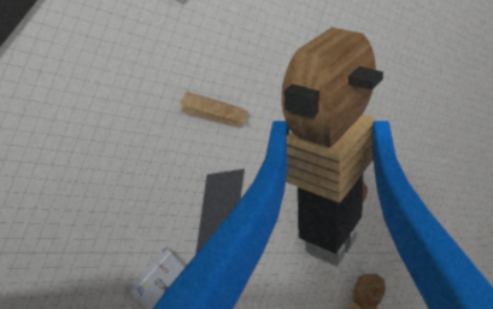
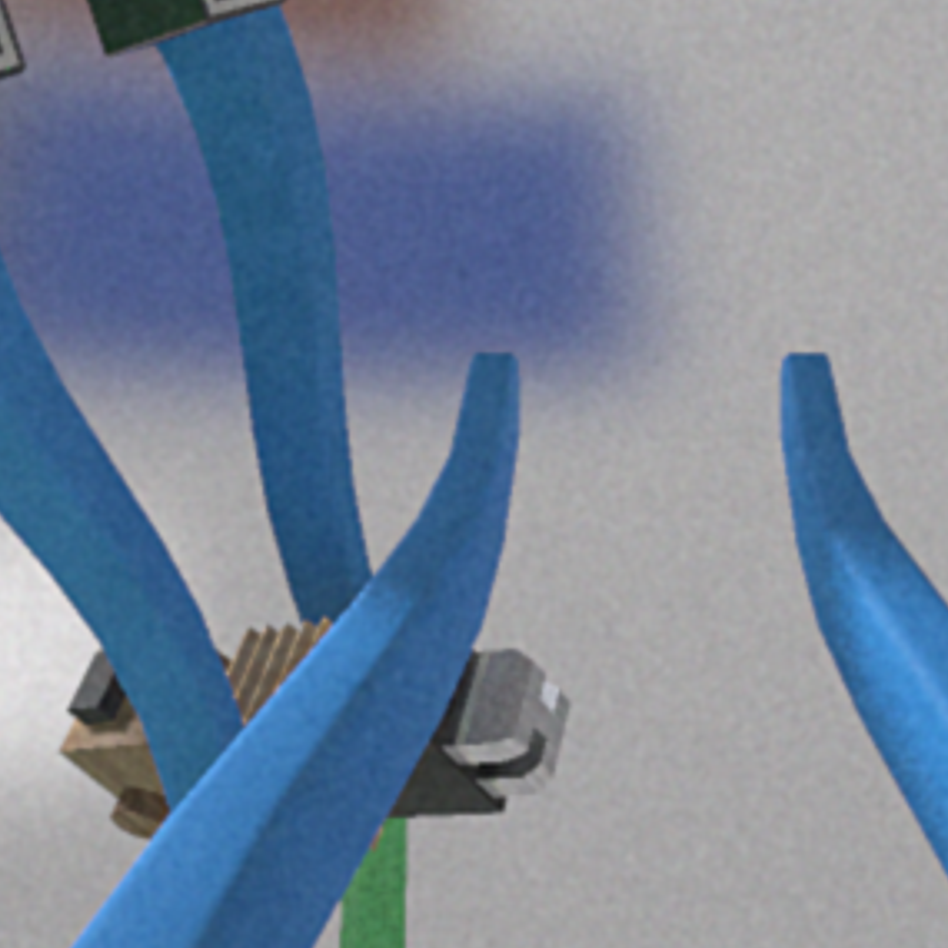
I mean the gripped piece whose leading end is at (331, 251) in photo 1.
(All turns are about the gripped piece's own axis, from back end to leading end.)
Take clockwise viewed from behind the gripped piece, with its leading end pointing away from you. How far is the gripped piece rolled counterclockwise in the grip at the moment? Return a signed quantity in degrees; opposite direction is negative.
-29.0
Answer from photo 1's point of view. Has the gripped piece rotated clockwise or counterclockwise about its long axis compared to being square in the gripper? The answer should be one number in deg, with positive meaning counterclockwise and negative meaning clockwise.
-29.0
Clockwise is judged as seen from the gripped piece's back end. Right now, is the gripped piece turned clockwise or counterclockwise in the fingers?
Clockwise
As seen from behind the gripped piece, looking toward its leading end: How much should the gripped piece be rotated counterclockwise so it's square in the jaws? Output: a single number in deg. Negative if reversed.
29.0
